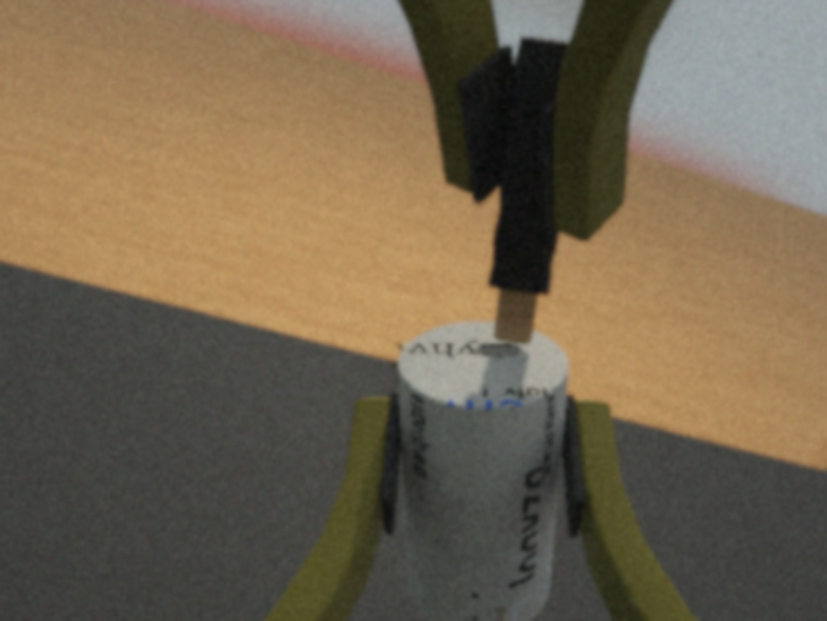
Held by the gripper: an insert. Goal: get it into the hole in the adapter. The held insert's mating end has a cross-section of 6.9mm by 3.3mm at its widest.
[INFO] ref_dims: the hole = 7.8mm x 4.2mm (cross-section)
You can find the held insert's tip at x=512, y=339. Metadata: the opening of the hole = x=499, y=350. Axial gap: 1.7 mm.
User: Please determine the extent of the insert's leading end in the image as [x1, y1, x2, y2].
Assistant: [492, 334, 531, 344]
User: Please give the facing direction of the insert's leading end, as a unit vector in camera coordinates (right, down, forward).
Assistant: [-0.10, 0.89, 0.44]
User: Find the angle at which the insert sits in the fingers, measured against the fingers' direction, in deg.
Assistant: 30°
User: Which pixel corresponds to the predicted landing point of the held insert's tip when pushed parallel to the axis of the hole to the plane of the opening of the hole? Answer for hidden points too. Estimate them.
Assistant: x=511, y=347
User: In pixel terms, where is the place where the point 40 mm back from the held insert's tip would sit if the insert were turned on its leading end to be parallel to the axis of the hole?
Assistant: x=522, y=104
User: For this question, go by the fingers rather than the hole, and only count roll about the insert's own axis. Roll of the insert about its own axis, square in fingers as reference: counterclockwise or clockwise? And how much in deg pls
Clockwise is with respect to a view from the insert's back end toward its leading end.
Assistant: counterclockwise, 28°
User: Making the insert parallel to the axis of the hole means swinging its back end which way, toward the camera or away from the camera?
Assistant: toward
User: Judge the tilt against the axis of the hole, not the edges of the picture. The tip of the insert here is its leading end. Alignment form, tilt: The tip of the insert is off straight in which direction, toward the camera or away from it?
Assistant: The tip is off straight by 7° toward the camera.
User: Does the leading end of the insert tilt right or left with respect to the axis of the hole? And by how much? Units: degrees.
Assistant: left, 5°
